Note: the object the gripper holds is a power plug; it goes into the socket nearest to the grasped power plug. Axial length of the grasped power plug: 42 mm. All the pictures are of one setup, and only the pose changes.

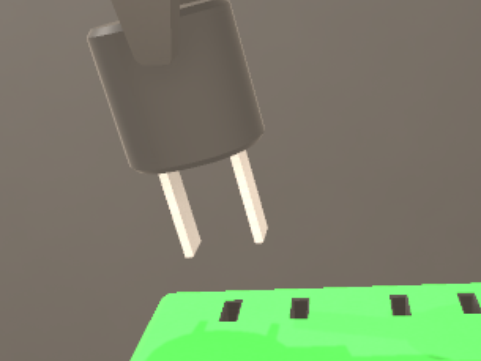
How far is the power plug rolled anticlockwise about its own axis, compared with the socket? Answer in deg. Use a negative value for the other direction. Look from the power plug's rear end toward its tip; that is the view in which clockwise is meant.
-2
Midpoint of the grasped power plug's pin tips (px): (227, 244)
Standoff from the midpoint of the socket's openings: 13 mm

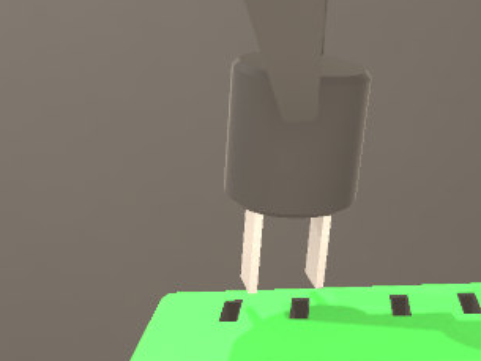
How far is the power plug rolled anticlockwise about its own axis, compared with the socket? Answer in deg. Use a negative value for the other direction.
20
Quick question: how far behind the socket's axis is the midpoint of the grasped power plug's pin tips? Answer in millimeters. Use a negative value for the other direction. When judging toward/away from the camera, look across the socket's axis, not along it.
3
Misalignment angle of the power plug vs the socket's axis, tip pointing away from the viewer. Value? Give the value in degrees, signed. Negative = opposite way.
3
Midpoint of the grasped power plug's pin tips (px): (281, 284)
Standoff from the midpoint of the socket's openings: 4 mm

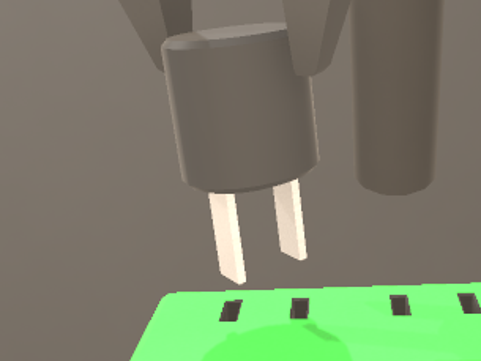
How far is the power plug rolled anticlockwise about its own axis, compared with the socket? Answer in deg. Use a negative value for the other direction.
38
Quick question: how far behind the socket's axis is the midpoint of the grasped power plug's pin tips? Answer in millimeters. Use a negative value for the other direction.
-2
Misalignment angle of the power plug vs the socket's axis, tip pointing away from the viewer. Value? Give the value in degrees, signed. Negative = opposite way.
0
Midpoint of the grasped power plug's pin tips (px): (264, 267)
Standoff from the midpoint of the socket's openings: 9 mm

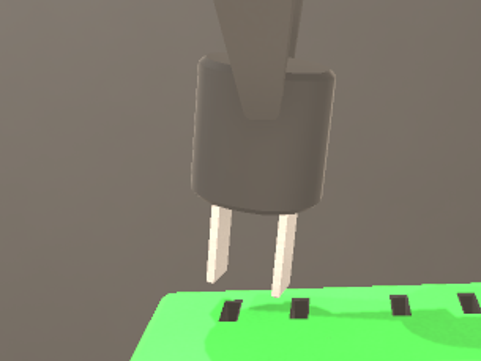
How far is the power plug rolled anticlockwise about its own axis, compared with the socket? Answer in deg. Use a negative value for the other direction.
-14
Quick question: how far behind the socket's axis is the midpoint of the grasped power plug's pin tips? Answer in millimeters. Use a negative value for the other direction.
3
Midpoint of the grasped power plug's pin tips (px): (248, 284)
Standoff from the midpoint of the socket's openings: 4 mm

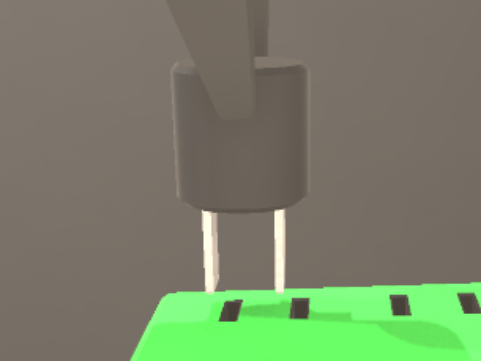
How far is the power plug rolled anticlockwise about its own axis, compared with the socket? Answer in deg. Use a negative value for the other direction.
1
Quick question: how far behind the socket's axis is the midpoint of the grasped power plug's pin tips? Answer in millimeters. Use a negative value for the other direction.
3
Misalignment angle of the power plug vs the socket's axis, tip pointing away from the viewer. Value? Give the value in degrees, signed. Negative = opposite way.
-2
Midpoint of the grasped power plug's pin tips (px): (246, 287)
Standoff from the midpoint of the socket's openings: 3 mm

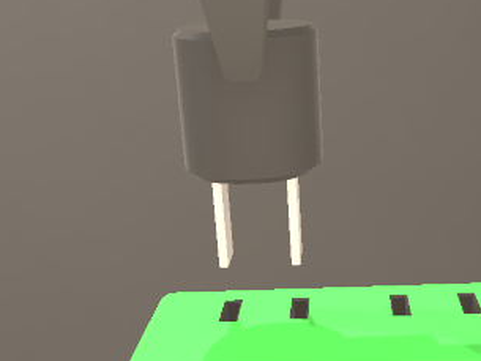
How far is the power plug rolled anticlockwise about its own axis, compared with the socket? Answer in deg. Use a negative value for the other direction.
0
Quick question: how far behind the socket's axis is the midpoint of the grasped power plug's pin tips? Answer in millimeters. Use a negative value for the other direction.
0
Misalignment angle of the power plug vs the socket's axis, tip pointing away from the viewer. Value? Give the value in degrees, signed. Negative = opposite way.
0
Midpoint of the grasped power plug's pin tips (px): (261, 260)
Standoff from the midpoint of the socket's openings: 10 mm
